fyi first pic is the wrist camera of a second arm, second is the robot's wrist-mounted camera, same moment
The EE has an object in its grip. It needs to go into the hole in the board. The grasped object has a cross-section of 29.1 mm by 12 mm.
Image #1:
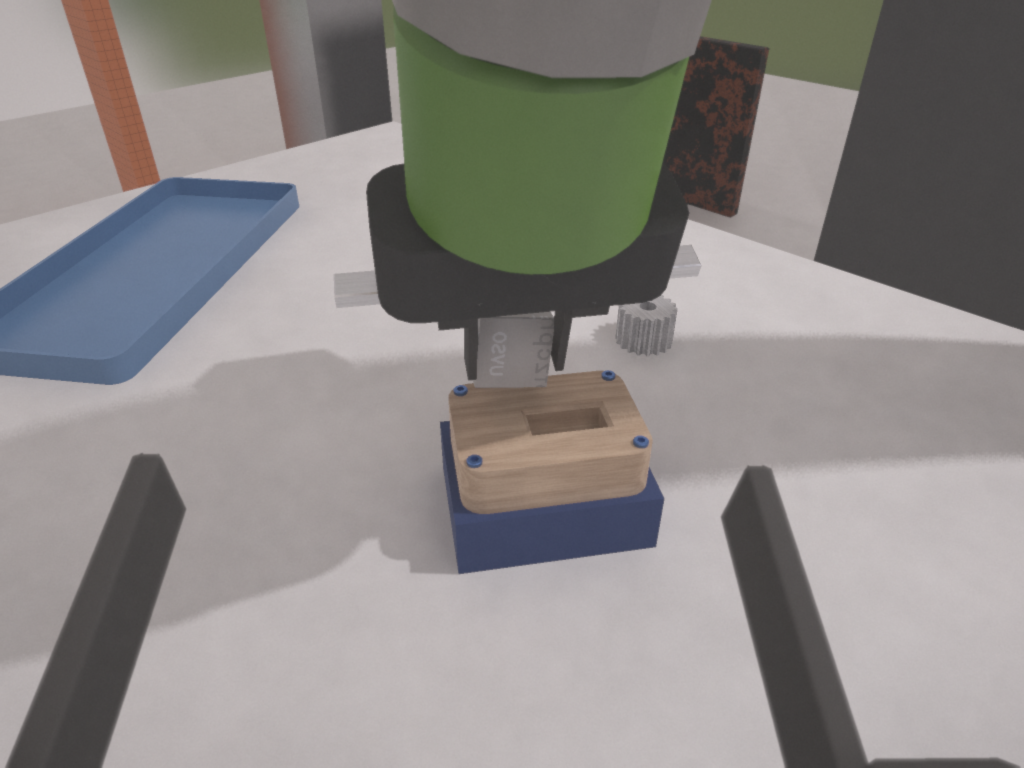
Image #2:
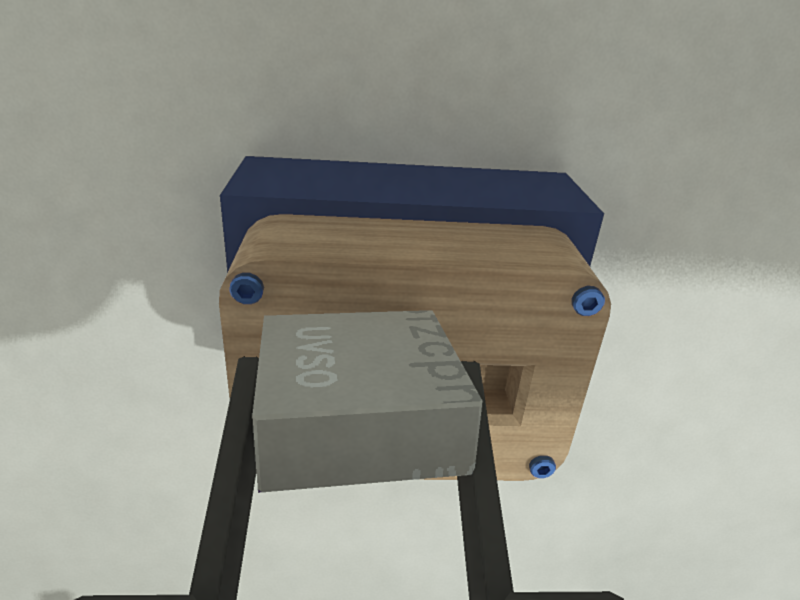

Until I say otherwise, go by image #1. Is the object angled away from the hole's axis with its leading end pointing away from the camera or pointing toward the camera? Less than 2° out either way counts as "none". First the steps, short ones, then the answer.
Leading end at [508, 381]
20 mm back along its center line: [512, 336]
If it were straight, that would be at [508, 339]
The difference has a component of 4.4 px away from the camera
At about 1.37 px/mm, that's 4.4 / 1.37 = 3.2 mm
Its back end leans asin(3.2 / 20) = 9° that way, so its leading end points toward the camera
=> Toward
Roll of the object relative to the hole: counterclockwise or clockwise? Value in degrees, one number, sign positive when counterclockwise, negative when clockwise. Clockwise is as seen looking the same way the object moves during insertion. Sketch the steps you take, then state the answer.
Across its leading end, its midline runs from [473, 381] to [541, 381]
Matched to the hole, that would run from [473, 381] to [542, 381]
So it's rolled about 1° counterclockwise
=> 1
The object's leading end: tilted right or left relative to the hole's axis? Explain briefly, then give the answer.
Leading end at [508, 381]
20 mm back along its center line: [512, 336]
If it were straight, that would be at [508, 339]
The difference has a component of 4.4 px right
At about 2.56 px/mm, that's 4.4 / 2.56 = 1.7 mm
Its back end leans asin(1.7 / 20) = 5° that way, so its leading end points left
=> Left
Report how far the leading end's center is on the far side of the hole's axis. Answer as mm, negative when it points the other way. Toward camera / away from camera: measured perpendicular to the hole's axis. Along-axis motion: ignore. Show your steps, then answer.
Image #1: leading end at [508, 381], hole at [566, 417]
Image #2: leading end at [349, 342], hole at [448, 394]
Let g be the gap along the axis, d the offset away from image #1's camera, and s the offset to the right in image #1
s ≈ -23.9 mm
In image #1 it looks 13.2 mm out along the axis: 0.78 g + 0.62 d + 0.03 s = 13.2
In image #2 it looks -11.9 mm out along the axis: 0.65 g - 0.68 d + 0.34 s = -11.9
Solving: g = 7.6 mm, d = 12.8 mm
=> 12.8
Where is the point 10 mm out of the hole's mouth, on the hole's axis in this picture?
[568, 397]
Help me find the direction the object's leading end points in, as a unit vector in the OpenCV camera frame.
[-0.09, 0.89, 0.45]
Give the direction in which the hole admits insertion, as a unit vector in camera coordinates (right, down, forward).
[0.00, 0.81, 0.59]
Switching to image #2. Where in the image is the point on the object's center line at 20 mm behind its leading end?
[362, 404]
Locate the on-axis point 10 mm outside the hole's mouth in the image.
[454, 428]
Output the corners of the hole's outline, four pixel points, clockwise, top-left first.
[376, 367], [525, 371], [514, 420], [373, 417]
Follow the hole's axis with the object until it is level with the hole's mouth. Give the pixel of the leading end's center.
[351, 319]
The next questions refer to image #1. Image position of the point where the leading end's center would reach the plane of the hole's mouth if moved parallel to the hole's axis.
[508, 396]
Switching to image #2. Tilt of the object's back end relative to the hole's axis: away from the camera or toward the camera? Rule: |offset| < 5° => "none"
Toward
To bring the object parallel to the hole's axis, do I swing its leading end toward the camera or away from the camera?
Toward
